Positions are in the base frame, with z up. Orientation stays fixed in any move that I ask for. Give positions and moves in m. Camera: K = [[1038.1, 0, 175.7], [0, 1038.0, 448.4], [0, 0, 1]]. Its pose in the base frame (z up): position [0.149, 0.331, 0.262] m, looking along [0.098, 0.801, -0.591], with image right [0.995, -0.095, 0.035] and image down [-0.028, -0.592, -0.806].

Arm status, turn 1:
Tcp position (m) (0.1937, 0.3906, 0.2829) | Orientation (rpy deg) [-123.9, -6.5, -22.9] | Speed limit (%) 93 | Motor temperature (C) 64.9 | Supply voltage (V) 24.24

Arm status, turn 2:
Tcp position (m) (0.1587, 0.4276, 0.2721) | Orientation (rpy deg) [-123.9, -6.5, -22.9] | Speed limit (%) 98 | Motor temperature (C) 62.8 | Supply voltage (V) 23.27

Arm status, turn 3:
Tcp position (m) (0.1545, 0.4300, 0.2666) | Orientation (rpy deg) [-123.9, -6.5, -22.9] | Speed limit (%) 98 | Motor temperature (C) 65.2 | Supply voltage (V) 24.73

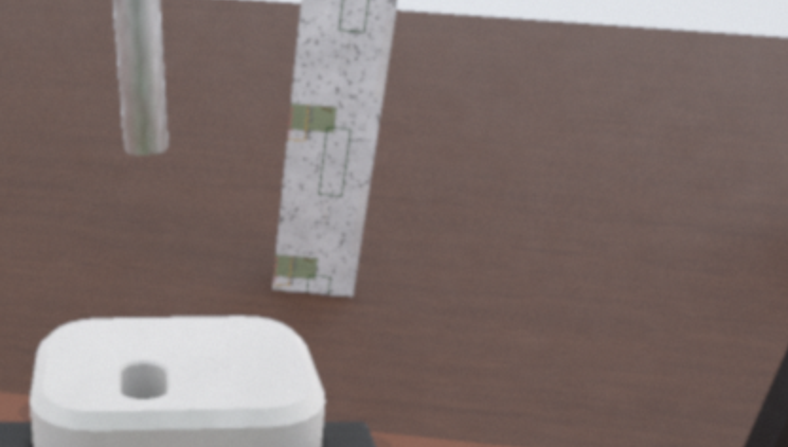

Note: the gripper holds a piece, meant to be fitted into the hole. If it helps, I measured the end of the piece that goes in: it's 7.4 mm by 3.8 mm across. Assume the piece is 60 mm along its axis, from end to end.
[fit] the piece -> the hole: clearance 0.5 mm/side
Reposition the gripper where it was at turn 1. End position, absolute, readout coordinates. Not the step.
(0.1937, 0.3906, 0.2829)
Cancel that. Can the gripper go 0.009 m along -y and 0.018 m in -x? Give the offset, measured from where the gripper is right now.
(-0.0180, -0.0090, 0.0000)
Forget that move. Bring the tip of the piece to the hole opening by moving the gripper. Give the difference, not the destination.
(0.0002, -0.0003, -0.0246)
